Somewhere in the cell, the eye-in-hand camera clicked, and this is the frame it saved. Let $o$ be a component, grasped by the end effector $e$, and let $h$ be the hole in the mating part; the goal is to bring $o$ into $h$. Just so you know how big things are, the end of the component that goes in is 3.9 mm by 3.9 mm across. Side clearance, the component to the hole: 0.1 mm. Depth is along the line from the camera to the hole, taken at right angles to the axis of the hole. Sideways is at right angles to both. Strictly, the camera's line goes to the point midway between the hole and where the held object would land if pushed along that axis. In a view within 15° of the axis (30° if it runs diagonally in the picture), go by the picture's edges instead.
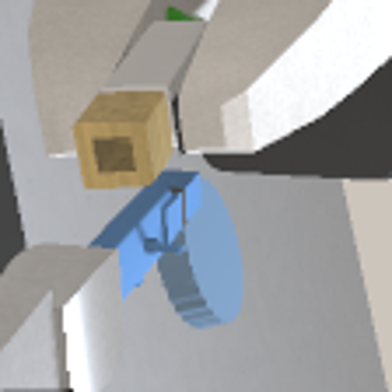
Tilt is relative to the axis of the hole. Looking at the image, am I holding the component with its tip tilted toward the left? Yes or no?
No

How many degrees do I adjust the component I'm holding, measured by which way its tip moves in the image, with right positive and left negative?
-7°

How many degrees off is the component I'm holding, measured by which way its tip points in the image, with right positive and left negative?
7°

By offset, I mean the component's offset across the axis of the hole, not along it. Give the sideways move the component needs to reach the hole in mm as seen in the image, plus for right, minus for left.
-8.1 mm

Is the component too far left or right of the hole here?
right

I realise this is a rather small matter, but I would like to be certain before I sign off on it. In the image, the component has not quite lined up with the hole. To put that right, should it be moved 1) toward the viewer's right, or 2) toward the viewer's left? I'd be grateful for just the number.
2
